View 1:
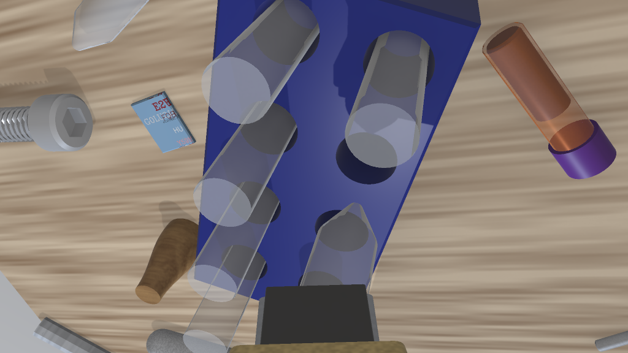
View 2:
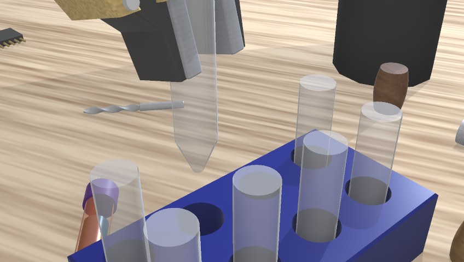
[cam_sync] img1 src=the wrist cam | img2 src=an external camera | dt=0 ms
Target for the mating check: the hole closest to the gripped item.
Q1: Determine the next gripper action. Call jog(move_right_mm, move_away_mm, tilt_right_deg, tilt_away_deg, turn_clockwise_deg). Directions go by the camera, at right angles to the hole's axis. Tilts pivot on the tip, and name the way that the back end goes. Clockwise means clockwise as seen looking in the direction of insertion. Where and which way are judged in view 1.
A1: jog(-0.7, -1.0, 0, 0, 0)
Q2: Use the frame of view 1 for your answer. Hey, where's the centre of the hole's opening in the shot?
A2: (366, 159)
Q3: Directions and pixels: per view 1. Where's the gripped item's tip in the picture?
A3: (355, 208)
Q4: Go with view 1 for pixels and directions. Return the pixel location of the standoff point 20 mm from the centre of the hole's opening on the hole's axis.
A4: (356, 196)
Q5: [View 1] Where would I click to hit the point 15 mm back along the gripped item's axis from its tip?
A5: (346, 243)
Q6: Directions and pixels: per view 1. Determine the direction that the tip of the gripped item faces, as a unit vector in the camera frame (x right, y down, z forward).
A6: [0.23, -0.57, 0.79]
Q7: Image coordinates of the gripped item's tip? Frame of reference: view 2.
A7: (198, 169)
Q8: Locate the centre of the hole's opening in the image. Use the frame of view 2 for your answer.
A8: (199, 218)
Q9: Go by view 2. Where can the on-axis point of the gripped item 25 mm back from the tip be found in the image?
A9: (195, 114)
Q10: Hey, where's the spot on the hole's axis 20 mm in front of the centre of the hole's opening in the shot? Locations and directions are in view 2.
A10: (197, 180)
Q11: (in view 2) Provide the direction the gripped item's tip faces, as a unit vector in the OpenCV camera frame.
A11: [0.01, 0.84, 0.54]
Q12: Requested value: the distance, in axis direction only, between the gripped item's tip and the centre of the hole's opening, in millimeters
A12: 24.2 mm
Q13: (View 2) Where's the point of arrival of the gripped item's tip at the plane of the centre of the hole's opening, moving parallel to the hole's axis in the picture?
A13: (200, 216)
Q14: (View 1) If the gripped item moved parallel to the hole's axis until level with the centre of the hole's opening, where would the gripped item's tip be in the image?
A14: (367, 162)
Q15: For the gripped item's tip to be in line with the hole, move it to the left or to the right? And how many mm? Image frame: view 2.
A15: Left, 0.4 mm
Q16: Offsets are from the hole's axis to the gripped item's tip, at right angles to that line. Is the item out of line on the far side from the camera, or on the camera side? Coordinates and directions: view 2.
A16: On the far side from the camera, 1.1 mm.
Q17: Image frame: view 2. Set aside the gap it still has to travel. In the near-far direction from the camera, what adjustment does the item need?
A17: Move it nearer the camera.
